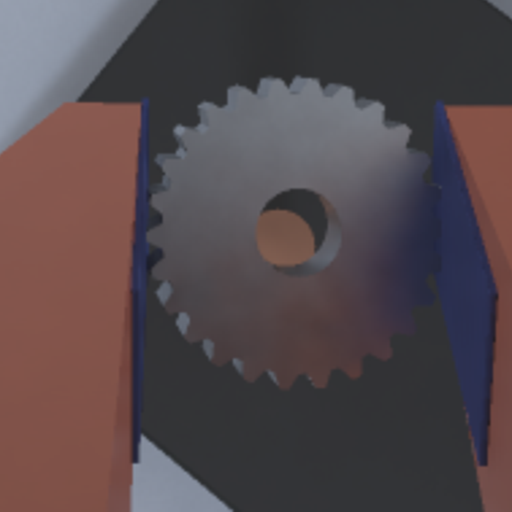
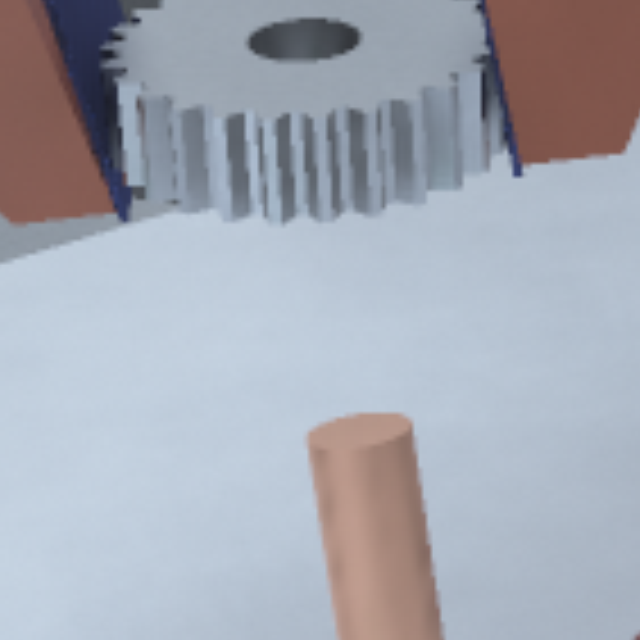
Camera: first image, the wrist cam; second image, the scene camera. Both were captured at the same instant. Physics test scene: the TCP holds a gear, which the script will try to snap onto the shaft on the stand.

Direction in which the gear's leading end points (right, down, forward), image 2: [0.00, 0.91, 0.42]
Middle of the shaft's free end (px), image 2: [359, 430]
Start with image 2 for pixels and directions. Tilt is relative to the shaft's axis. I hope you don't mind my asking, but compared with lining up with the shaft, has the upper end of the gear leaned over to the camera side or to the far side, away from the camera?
Camera side
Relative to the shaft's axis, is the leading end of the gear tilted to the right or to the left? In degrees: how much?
Left, 4 deg
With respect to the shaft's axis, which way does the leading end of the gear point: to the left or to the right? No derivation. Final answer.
Left
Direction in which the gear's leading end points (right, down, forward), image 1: [-0.09, 0.13, 0.99]
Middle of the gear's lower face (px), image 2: [311, 139]
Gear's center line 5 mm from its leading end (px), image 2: [306, 71]
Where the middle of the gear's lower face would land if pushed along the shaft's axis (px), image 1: [275, 238]
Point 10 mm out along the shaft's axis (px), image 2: [338, 293]
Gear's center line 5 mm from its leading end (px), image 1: [294, 229]
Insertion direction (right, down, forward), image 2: [0.11, 0.96, 0.26]
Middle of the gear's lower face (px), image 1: [286, 223]
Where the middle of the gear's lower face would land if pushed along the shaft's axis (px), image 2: [355, 427]
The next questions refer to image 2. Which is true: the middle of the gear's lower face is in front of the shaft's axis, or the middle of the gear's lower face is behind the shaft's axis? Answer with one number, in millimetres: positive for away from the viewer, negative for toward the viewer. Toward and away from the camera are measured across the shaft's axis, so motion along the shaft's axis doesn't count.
0.8
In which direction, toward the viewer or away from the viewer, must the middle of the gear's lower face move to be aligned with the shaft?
Toward
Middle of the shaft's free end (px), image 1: [278, 246]
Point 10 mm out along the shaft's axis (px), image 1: [284, 240]
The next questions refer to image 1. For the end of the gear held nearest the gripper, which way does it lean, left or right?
right
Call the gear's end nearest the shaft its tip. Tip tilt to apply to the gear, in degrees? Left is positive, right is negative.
-6°
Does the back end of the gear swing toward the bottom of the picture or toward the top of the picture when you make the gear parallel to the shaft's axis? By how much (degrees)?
Up, 10 deg
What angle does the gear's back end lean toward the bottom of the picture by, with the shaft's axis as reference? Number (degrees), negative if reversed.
10
